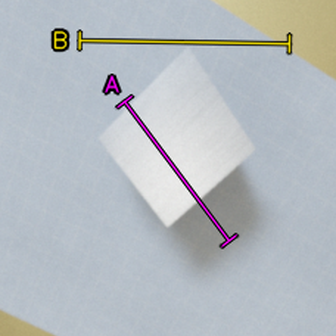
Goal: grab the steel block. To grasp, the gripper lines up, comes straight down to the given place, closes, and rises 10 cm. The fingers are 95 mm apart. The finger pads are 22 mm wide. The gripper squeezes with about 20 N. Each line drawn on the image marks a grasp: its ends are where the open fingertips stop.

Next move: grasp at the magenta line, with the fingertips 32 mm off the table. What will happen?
It's held firmly, and lifts cleanly.
